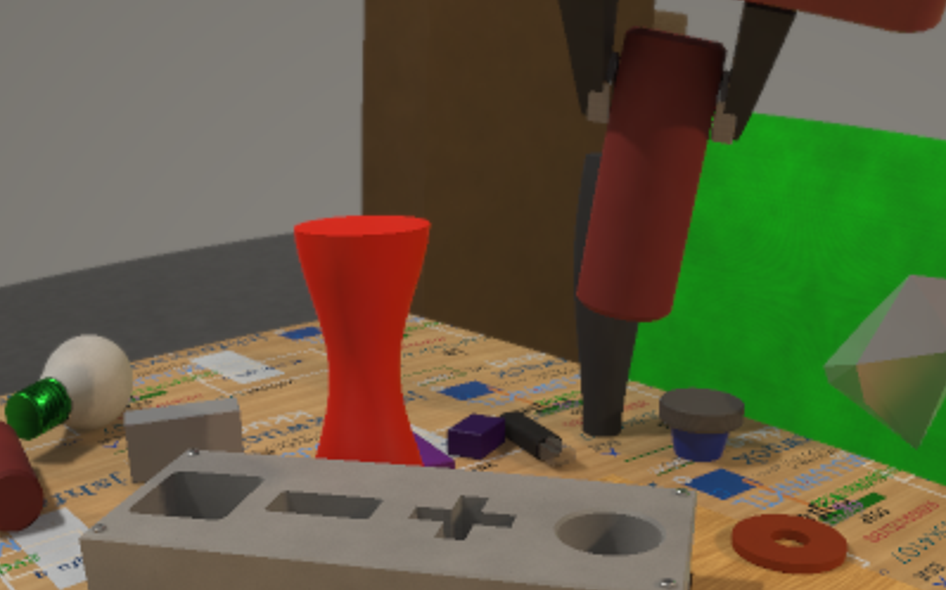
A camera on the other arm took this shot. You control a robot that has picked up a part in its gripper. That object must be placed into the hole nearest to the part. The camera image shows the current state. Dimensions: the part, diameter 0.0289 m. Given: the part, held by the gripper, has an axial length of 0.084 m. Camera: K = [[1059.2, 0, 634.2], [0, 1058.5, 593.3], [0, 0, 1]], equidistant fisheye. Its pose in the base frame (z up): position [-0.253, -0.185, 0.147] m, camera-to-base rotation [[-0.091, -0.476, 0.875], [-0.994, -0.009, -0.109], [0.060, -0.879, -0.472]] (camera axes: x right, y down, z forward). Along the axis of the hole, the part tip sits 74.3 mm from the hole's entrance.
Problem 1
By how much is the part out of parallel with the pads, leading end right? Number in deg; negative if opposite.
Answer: -1.7

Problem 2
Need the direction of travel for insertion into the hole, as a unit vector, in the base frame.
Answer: [0.00, 0.00, -1.00]

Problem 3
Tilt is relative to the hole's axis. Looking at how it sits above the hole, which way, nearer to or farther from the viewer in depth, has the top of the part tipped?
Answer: Toward the viewer

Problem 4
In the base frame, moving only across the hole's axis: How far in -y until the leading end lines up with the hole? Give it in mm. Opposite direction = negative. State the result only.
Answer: 0.1

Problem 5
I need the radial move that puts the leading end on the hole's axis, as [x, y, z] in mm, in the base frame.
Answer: [1.0, -0.1, 0.0]
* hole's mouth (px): (610, 530)
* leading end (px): (622, 308)
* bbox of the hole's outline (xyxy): [557, 509, 662, 553]
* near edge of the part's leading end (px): (621, 319)
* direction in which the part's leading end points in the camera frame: [-0.19, 0.84, 0.51]
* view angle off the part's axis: 74.1°
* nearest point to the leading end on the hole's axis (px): (622, 307)
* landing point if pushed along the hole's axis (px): (610, 532)
